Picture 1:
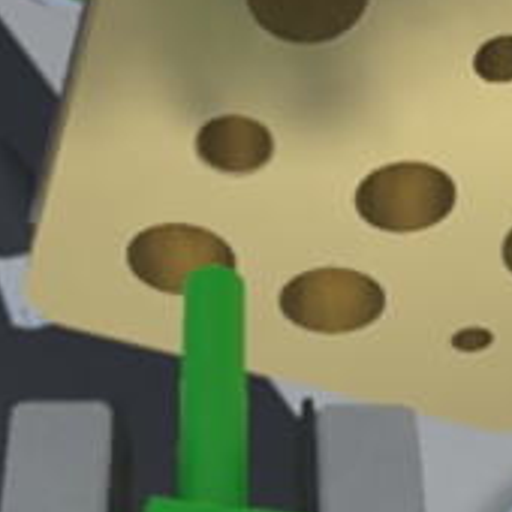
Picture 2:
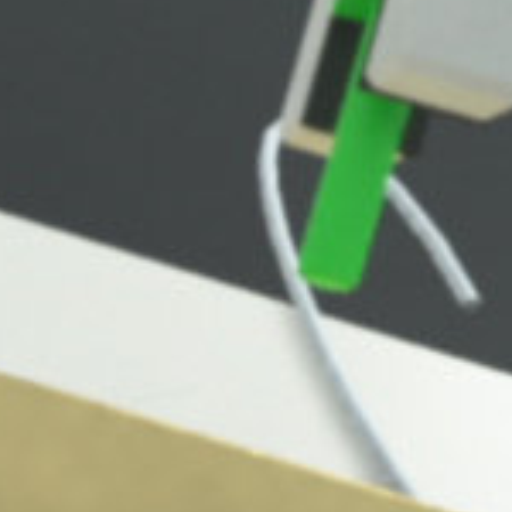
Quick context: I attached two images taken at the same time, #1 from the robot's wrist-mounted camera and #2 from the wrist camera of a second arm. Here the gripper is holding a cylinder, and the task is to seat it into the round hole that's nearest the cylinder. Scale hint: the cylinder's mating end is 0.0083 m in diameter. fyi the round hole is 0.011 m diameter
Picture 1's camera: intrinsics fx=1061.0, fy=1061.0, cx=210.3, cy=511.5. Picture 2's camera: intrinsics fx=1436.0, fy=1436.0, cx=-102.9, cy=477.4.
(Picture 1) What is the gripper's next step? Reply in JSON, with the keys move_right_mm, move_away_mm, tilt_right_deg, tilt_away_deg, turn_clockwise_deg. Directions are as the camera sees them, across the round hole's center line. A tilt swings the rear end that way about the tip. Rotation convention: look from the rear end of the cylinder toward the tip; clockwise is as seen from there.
{"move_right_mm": 1.1, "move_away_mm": -0.2, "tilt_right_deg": -4, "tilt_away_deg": 1, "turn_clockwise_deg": 0}
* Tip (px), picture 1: [214, 281]
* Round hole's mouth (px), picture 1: [234, 147]
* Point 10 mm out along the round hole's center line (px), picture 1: [229, 199]
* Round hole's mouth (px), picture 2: [263, 454]
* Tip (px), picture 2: [324, 283]
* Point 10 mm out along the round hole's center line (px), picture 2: [286, 385]
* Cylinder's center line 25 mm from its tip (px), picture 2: [376, 105]
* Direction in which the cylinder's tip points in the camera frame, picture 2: [-0.27, 0.96, 0.03]
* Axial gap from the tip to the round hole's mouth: 25 mm
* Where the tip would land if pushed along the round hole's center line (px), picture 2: [266, 455]
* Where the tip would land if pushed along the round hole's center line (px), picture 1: [227, 147]
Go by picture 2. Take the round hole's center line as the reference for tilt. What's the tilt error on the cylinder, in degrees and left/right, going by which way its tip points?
2° right
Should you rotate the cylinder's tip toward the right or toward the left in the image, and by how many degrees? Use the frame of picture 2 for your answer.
Toward the left, 2°
